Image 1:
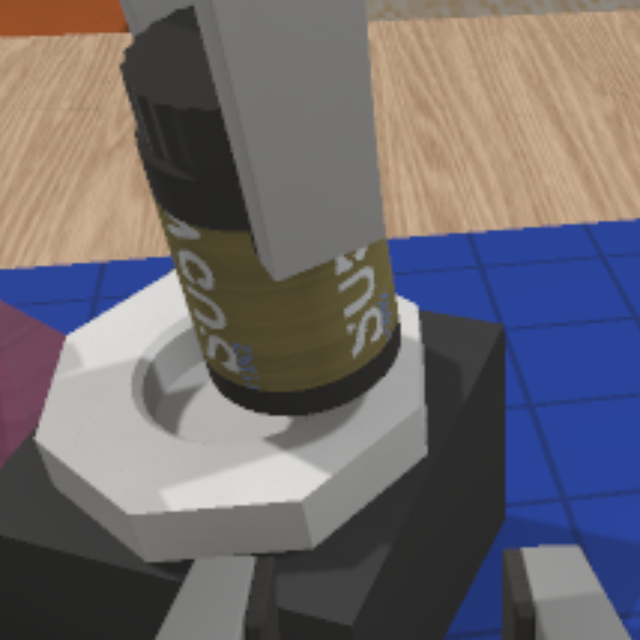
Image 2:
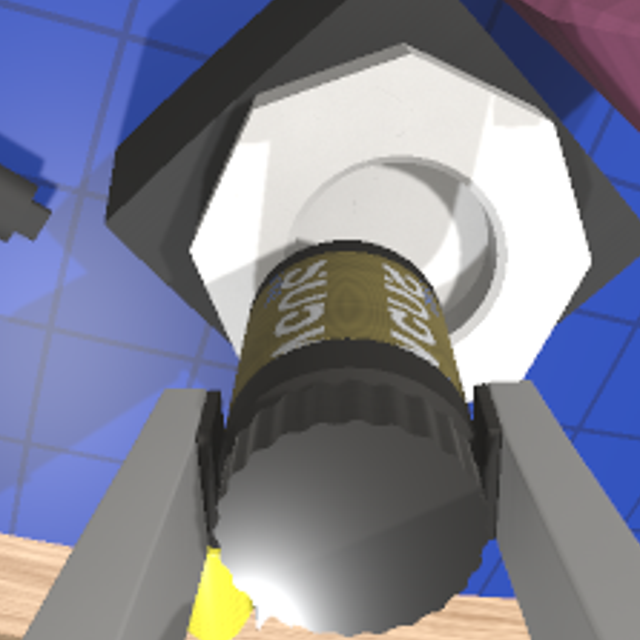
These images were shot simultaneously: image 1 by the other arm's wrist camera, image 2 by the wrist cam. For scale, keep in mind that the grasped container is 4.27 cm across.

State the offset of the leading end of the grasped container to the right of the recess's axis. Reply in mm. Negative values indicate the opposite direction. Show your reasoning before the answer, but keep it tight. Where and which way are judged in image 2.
Leading end at (345, 328), recess at (397, 264)
Gap along the axis ≈ 7.0 mm
Pushed straight in, it lands at (344, 315)
Its miss has a component of 61.2 px left
Scale that way ≈ 4.49 px/mm
Offset = 61.2 / 4.49 = 13.6 mm
Final answer: -13.6
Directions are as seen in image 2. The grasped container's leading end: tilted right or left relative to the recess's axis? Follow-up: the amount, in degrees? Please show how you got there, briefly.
Leading end at (345, 328)
50 mm back along its center line: (349, 449)
If it were straight, that would be at (361, 456)
The difference has a component of 10.3 px left
At about 5.87 px/mm, that's 10.3 / 5.87 = 1.8 mm
Its rear end leans asin(1.8 / 50) = 2° that way, so its leading end points right
Final answer: right, 2°
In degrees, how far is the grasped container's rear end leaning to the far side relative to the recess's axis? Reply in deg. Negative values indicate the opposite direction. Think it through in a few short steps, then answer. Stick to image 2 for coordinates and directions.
If it were straight, the grasped container would be seen about 26° from end-on
It's seen about 24° from end-on
Its rear end leans 26 - 24 = 2° to the near side, so its leading end points to the far side
Final answer: -2
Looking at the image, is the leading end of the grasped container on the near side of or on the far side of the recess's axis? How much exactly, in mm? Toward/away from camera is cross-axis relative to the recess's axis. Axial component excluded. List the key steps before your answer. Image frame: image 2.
Image 2: leading end at (345, 328), recess at (397, 264)
Image 1: leading end at (306, 351), recess at (241, 365)
Let g be the gap along the axis, d the offset away from image 2's camera, and s the offset to the right in image 2
s ≈ -13.7 mm
In image 2 it looks 10.8 mm out along the axis: 0.39 g + 0.92 d + 0.08 s = 10.8
In image 1 it looks -0.4 mm out along the axis: 0.77 g + 0.23 d + 0.59 s = -0.4
Solving: g = 7.0 mm, d = 10.0 mm
Final answer: far side, 10.0 mm
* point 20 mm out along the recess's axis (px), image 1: (224, 296)
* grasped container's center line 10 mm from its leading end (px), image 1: (298, 318)
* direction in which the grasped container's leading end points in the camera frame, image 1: [0.08, 0.72, 0.69]
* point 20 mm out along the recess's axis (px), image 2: (407, 301)
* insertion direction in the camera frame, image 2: [-0.11, -0.34, 0.93]
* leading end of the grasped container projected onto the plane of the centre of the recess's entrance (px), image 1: (310, 375)
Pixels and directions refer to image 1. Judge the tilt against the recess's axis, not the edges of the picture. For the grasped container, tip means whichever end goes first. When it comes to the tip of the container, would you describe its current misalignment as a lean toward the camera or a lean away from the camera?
Away
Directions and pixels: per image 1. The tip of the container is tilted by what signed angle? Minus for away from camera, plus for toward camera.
-3°
